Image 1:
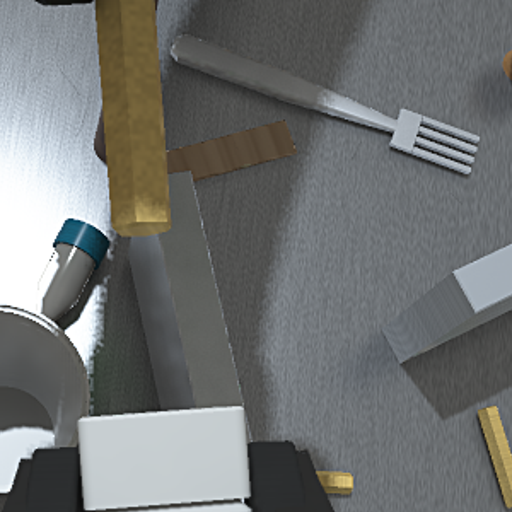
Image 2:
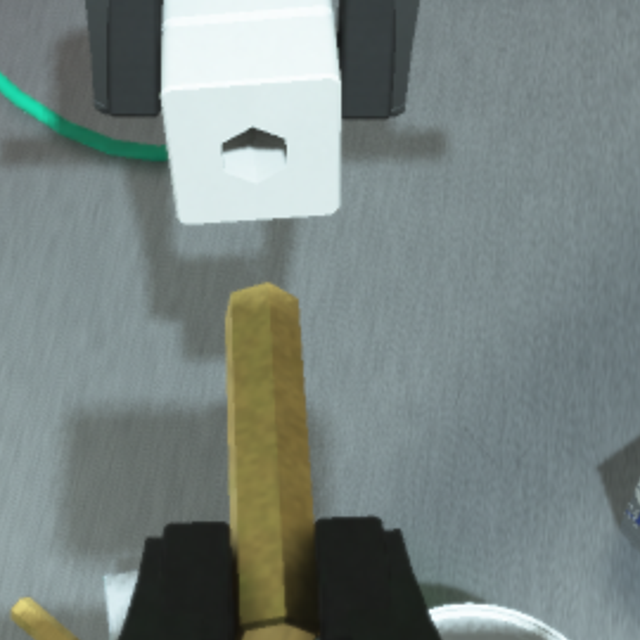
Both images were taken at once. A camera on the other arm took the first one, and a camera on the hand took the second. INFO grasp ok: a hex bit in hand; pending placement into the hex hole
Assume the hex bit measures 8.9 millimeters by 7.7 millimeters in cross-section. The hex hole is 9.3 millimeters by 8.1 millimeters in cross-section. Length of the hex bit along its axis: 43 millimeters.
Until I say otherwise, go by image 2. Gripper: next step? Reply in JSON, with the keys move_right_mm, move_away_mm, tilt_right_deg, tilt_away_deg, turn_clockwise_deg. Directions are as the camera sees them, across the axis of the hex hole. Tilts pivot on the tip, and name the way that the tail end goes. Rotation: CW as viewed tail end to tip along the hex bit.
{"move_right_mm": 0.0, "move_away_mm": 0.0, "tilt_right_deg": 0, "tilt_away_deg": 0, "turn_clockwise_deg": -12}
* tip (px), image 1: (142, 231)
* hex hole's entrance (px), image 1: (155, 412)
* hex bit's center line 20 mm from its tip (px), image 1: (131, 86)
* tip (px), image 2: (261, 305)
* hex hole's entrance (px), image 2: (254, 155)
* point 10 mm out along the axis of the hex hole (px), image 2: (257, 211)
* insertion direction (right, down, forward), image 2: [0.00, -0.82, 0.58]
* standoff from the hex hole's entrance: 25 mm
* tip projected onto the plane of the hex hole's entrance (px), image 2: (254, 155)
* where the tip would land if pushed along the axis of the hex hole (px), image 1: (156, 412)

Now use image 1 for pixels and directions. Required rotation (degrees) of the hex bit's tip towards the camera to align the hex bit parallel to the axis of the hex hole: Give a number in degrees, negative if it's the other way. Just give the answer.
0
